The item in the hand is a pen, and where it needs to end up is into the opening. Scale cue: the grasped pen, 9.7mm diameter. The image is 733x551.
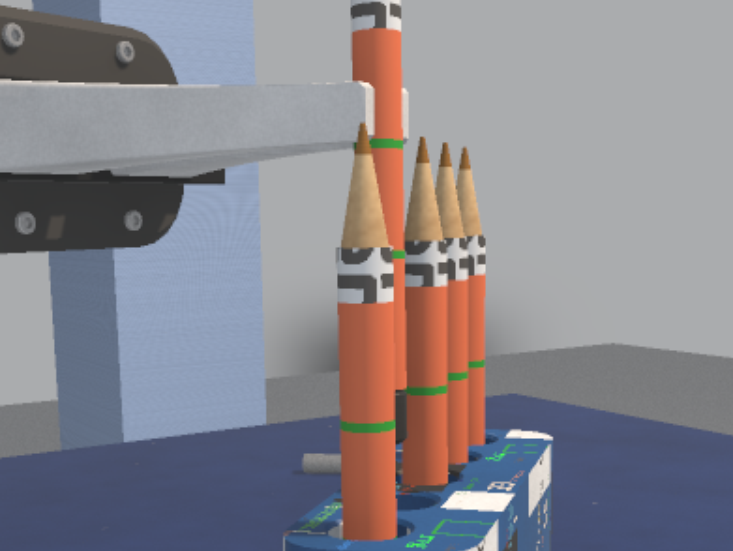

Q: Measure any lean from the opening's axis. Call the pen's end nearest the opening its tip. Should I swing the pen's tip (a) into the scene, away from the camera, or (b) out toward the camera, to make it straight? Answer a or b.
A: a
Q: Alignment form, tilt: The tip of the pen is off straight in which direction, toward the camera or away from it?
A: The tip is off straight by 3° toward the camera.
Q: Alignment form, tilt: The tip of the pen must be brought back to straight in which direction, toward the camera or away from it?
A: The tip must be brought back 3° away from the camera.
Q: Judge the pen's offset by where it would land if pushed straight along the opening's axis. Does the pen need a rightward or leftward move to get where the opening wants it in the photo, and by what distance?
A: Rightward, 3.0 mm
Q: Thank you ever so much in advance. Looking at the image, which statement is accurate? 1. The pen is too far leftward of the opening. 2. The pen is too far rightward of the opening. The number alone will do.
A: 1
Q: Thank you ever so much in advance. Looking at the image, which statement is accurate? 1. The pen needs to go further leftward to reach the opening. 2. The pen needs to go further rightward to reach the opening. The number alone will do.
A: 2
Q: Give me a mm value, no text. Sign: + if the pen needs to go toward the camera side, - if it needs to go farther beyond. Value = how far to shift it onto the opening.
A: 10.2
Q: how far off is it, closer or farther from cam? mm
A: farther, 10.2 mm
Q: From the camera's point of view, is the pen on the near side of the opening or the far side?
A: The far side.
